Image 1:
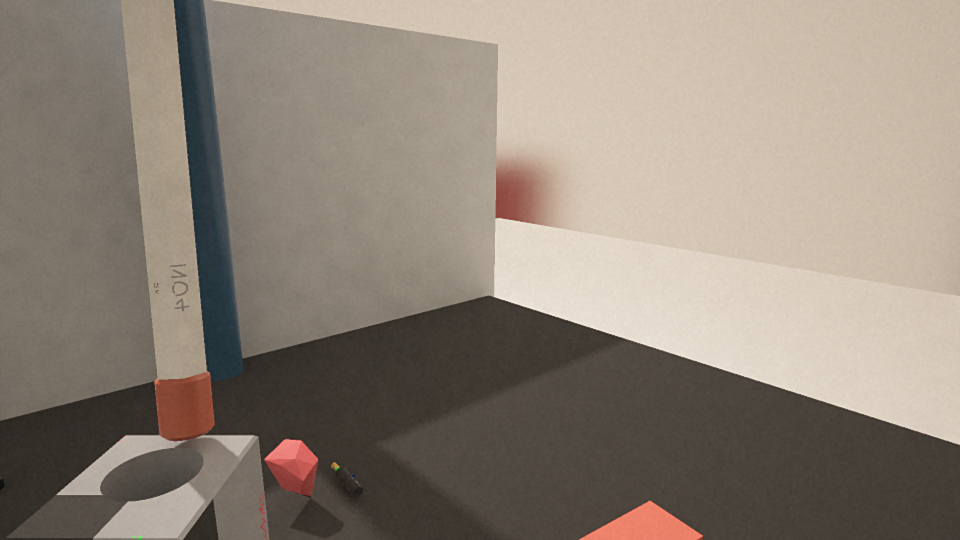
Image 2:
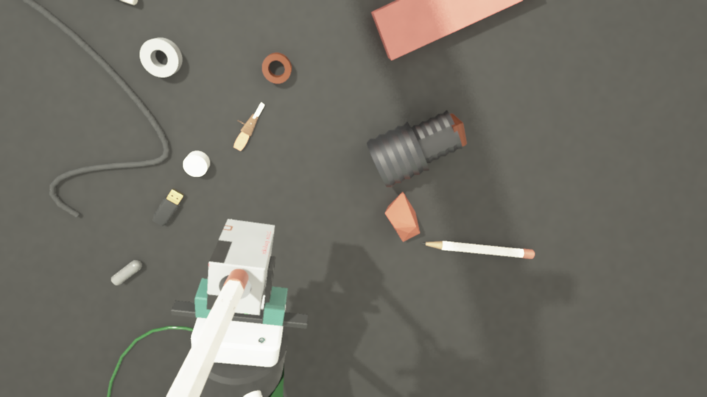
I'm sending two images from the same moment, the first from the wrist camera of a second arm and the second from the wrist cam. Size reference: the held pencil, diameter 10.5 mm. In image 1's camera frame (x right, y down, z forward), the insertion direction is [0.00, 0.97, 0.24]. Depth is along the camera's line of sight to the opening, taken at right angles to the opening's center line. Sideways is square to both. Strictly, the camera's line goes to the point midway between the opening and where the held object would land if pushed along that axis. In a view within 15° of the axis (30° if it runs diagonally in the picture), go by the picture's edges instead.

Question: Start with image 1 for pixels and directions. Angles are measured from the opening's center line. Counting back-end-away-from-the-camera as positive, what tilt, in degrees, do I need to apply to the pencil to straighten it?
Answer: -9 degrees
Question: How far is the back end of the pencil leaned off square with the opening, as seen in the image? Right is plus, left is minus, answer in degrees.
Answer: 3°
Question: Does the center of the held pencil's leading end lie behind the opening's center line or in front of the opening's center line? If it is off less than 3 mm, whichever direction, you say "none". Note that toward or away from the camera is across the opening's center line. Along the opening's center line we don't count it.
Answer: Behind
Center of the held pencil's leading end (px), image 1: (188, 433)
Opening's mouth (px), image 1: (153, 472)
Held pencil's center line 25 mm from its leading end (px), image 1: (177, 319)
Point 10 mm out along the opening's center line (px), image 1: (146, 427)
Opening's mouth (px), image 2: (235, 287)
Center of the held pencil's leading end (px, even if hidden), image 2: (239, 276)
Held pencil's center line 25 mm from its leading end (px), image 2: (227, 300)
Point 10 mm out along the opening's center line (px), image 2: (231, 298)
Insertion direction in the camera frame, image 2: [-0.06, -0.44, 0.90]
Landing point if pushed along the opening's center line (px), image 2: (240, 273)
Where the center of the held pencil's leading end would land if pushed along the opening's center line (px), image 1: (189, 445)
